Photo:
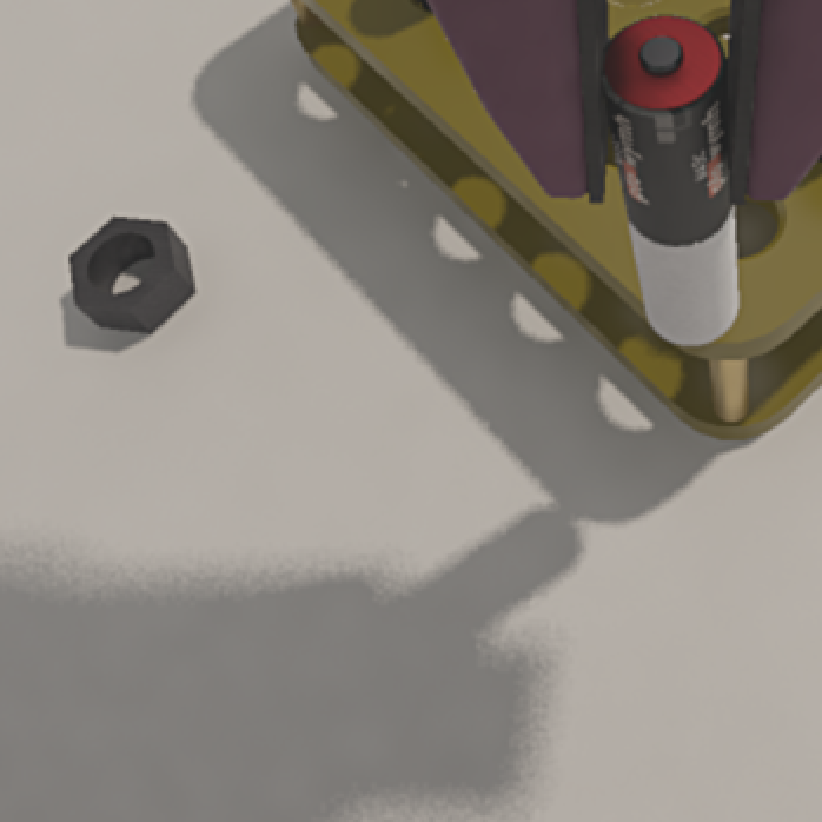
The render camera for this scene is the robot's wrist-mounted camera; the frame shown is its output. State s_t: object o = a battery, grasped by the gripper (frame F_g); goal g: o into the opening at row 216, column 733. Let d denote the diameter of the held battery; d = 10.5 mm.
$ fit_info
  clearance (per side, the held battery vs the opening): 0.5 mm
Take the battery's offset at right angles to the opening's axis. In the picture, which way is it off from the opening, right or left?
left

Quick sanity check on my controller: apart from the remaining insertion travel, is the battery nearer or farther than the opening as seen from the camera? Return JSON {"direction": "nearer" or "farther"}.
{"direction": "nearer"}

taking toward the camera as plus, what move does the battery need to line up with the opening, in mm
-16.4 mm

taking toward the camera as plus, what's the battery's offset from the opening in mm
+16.4 mm
